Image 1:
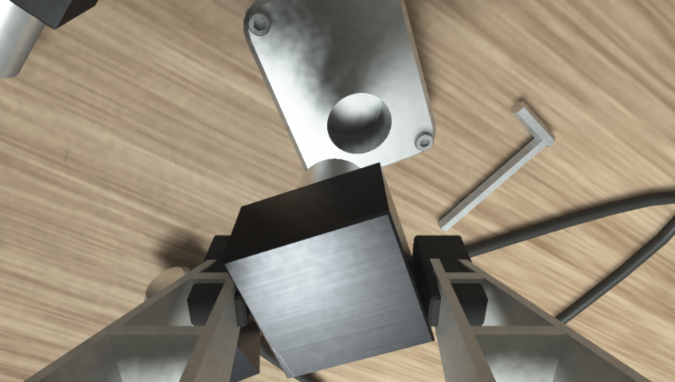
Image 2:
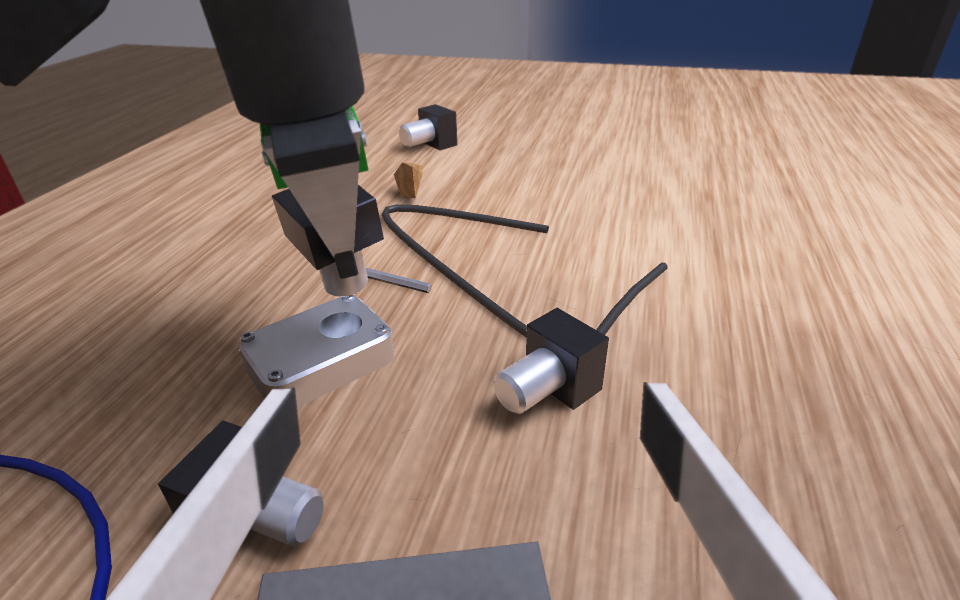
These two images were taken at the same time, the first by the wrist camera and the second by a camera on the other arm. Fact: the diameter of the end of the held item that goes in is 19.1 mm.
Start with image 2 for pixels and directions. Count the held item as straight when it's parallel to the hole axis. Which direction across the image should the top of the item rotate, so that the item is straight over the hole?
Right
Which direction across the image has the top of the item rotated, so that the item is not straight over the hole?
Left
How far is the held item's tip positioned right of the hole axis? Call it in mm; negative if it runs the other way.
6
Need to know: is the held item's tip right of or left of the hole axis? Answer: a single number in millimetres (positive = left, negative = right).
-6
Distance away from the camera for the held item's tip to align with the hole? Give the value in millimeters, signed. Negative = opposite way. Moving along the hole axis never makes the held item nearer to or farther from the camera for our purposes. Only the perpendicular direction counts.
11
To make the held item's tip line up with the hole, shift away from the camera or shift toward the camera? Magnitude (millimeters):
11 mm away
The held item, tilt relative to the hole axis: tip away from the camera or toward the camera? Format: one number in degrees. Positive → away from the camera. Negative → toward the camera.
7
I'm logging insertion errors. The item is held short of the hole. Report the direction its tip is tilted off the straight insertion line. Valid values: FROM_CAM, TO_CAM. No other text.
FROM_CAM
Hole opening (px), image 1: (359, 124)
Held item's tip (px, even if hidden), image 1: (334, 188)
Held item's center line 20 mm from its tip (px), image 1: (334, 228)
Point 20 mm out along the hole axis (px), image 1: (371, 153)
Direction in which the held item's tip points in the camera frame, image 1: [0.00, -0.45, 0.89]
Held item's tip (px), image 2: (346, 285)
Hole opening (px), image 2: (340, 324)
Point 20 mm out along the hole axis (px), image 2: (333, 289)
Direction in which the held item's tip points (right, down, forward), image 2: [0.05, 0.73, 0.68]
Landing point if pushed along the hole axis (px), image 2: (355, 336)
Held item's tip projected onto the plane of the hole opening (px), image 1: (323, 142)
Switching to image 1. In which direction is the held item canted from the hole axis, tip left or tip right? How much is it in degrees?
6 degrees right
